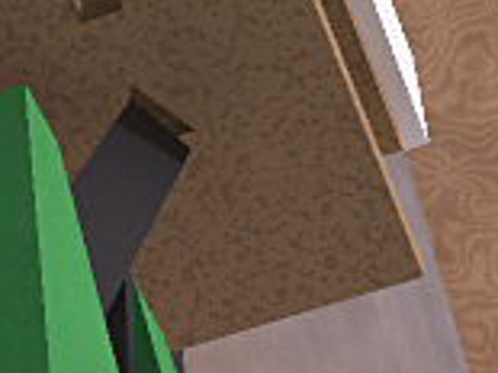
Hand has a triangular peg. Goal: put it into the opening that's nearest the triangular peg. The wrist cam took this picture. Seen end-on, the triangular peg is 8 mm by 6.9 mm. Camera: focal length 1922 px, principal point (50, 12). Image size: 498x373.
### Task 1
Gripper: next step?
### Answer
Tilt the triangular peg's rear end 7 degrees right and 13 degrees to the far side, pivoting on its tip. Then slide it straight in.
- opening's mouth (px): (148, 123)
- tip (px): (147, 139)
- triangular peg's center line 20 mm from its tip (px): (114, 193)
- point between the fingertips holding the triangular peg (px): (50, 220)
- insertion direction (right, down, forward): [0.09, -0.41, 0.91]
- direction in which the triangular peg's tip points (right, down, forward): [0.20, -0.18, 0.96]
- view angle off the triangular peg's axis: 17 degrees
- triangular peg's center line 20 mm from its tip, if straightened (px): (138, 242)
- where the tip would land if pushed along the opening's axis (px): (148, 123)
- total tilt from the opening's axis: 15 degrees
